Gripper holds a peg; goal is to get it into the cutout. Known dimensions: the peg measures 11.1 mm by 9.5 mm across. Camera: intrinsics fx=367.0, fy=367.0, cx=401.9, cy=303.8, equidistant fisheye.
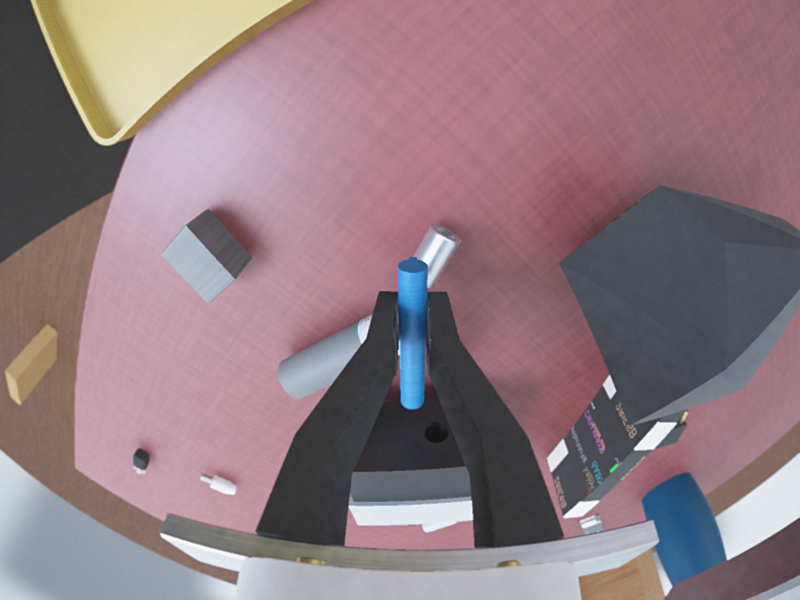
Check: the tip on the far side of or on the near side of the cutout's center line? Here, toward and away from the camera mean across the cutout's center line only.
far side

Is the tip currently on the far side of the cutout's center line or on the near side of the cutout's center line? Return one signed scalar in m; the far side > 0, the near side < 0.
0.003

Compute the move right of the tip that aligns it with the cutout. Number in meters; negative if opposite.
0.009

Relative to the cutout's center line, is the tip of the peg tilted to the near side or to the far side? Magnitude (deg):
0 degrees
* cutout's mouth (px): (436, 433)
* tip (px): (412, 400)
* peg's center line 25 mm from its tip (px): (412, 356)
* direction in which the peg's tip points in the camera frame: [0.01, 0.83, 0.55]
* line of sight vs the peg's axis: 41 degrees
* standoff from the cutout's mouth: 0.021 m
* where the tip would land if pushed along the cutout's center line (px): (415, 430)
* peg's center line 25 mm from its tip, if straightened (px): (407, 356)
